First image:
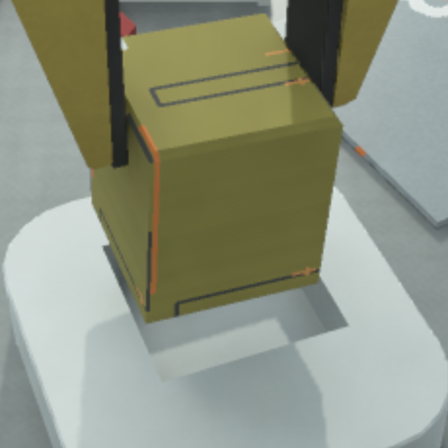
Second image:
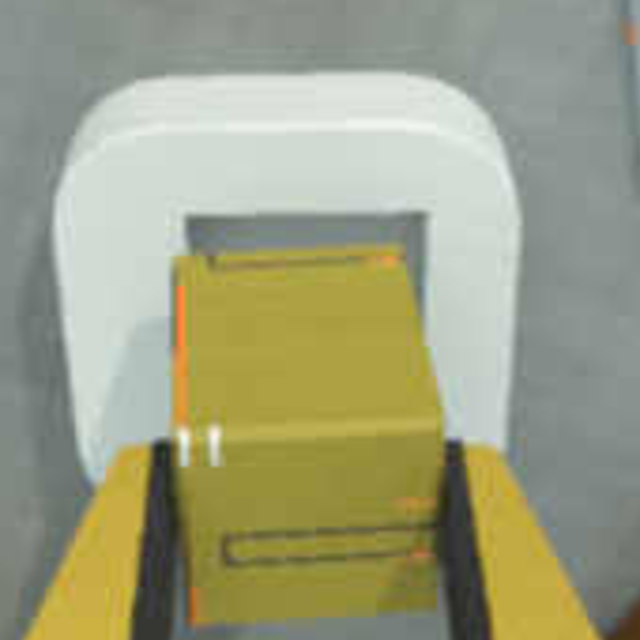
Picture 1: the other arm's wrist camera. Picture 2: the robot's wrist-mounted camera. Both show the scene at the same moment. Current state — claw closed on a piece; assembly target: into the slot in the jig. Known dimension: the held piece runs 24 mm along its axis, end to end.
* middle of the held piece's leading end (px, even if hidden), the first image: (201, 246)
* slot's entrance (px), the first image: (221, 284)
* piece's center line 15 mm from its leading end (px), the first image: (208, 145)
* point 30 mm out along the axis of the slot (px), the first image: (218, 82)
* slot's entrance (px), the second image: (307, 311)
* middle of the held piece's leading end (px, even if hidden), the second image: (287, 336)
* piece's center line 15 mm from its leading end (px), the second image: (301, 449)
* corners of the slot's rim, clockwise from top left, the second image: (183, 214), (428, 211), (422, 402), (196, 404)
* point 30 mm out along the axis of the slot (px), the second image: (312, 550)
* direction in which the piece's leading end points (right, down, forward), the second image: [-0.03, -0.46, 0.89]
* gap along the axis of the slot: 6 mm
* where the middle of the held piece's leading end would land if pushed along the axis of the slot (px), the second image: (287, 299)
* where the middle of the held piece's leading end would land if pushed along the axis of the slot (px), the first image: (202, 280)
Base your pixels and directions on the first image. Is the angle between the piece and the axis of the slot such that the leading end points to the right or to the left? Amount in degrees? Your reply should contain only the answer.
4.0° left
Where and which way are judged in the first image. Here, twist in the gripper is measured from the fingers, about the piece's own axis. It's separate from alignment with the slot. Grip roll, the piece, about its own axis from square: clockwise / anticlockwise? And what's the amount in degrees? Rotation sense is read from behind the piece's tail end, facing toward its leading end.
0.0°
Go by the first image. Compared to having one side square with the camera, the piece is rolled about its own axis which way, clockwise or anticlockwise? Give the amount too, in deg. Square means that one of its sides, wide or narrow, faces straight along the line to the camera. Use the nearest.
22.8° anticlockwise
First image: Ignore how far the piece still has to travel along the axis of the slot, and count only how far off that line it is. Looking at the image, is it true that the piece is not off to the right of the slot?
Yes
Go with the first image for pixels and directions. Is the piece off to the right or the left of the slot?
It's off to the left.
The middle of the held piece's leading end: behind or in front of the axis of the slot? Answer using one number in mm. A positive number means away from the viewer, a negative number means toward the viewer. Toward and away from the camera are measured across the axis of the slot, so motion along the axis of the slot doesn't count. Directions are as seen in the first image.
+1
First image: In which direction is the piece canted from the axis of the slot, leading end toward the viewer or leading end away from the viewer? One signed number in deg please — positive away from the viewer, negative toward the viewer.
-1.4
